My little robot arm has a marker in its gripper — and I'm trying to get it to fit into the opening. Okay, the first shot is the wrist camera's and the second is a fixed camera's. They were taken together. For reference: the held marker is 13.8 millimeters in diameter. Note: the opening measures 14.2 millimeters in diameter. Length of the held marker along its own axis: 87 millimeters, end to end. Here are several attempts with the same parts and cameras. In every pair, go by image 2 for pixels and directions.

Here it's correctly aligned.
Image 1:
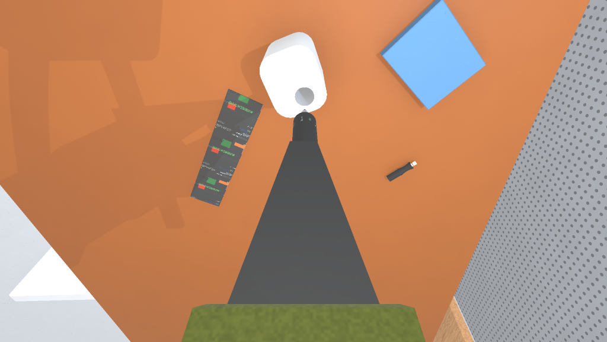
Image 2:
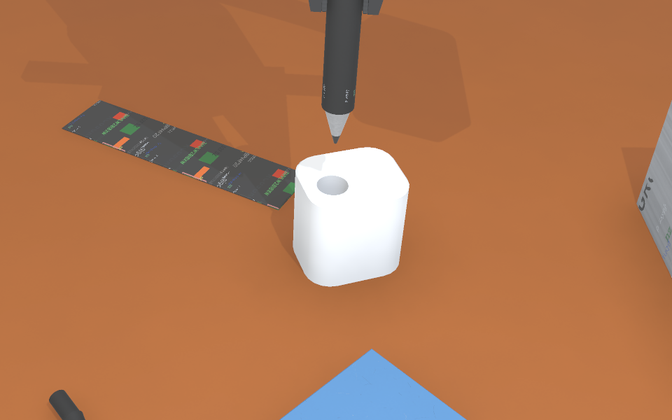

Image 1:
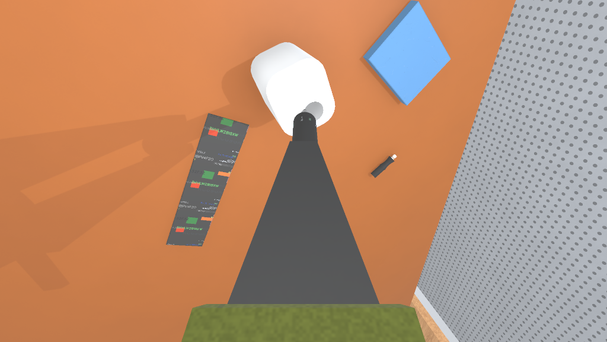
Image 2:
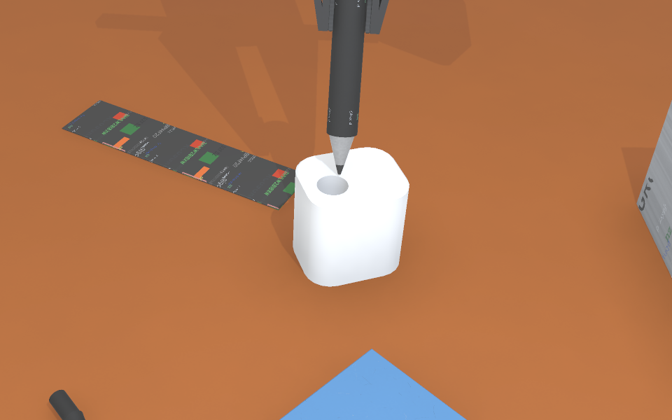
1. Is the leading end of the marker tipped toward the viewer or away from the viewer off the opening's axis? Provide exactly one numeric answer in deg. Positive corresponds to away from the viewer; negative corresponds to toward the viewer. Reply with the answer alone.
-20
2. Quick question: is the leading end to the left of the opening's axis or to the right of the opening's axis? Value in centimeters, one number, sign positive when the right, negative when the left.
0.26
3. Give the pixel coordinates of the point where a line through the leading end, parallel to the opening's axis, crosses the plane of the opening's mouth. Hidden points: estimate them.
(339, 176)

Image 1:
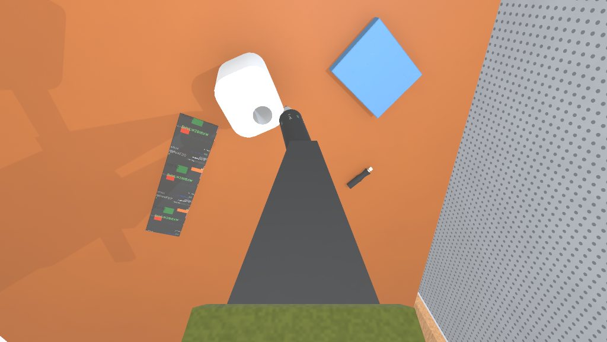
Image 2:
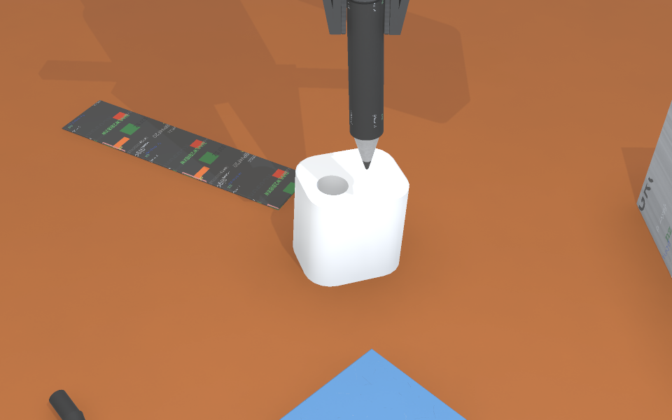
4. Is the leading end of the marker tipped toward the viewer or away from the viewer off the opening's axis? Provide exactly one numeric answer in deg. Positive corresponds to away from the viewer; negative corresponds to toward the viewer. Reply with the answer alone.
0
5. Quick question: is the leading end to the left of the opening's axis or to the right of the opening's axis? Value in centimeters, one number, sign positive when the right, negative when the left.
1.42
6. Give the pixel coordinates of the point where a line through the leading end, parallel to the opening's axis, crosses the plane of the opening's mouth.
(363, 207)

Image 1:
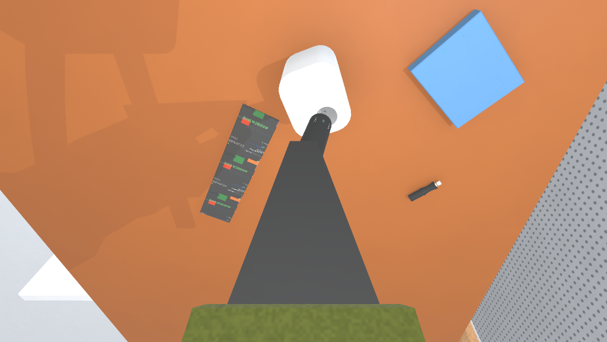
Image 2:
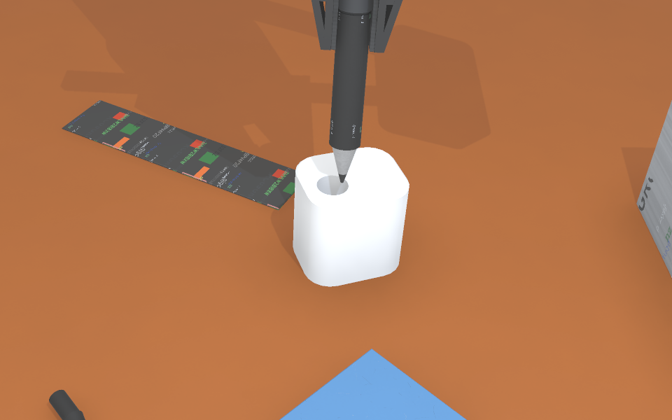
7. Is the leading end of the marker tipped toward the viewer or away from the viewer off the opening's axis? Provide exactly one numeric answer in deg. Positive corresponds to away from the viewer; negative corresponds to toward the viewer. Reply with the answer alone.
-10
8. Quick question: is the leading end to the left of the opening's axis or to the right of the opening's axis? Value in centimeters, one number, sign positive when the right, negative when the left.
0.40
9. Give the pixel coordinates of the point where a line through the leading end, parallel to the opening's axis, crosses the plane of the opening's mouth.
(341, 183)

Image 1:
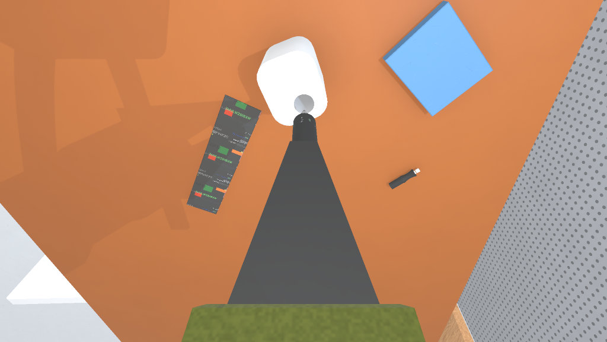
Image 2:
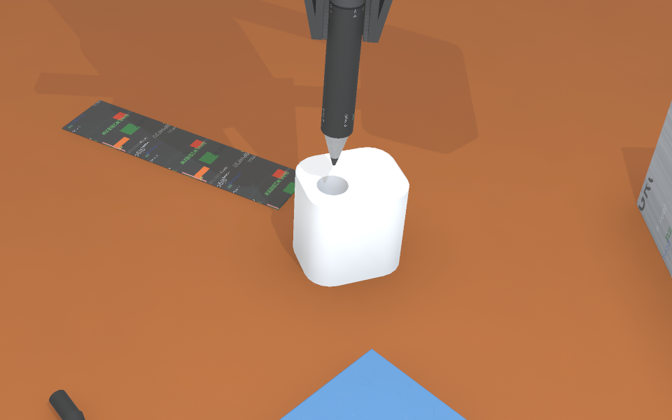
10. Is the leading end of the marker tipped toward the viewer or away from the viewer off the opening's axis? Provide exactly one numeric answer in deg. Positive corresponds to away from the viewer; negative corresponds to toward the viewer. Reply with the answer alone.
0
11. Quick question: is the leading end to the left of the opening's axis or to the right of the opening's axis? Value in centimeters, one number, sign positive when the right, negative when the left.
0.00
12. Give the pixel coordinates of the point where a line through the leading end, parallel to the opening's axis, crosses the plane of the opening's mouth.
(332, 185)
